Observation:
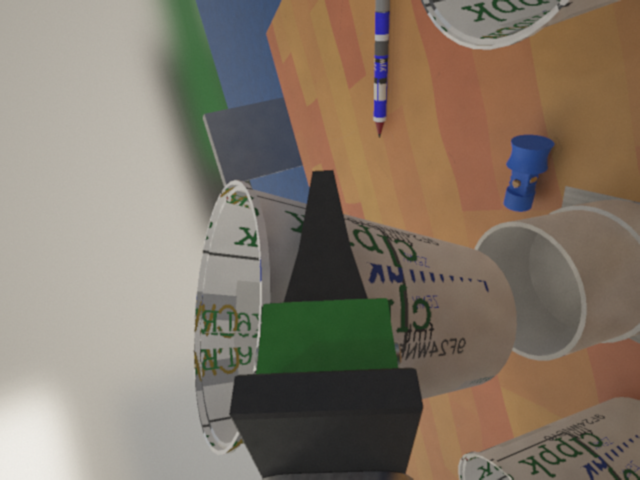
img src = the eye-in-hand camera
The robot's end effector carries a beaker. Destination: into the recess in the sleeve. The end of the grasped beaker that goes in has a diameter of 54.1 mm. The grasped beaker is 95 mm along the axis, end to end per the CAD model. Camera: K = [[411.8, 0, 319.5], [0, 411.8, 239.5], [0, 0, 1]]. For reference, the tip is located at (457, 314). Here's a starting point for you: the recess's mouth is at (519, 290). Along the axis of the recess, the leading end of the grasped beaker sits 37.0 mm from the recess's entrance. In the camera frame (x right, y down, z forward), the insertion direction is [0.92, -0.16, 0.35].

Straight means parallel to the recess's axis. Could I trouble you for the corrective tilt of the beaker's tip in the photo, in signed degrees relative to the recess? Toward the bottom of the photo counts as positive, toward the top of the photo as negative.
-12°
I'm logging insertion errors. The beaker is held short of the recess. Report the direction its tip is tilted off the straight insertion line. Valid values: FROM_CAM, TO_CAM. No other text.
FROM_CAM
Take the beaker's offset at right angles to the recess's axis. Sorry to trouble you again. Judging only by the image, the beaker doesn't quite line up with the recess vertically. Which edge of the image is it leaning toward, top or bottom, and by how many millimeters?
Bottom, 2.9 mm
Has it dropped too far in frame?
Yes
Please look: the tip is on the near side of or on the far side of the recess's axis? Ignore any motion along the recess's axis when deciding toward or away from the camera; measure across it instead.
Near side
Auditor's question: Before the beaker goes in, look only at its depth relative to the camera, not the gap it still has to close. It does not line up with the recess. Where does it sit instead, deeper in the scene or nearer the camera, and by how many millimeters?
Nearer the camera, 2.9 mm
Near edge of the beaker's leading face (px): (514, 302)
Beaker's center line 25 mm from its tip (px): (407, 313)
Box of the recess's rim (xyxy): [472, 226, 581, 355]
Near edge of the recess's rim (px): (574, 275)
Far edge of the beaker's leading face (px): (414, 323)
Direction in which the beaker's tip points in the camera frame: [0.89, 0.10, 0.44]
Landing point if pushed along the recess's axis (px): (526, 295)
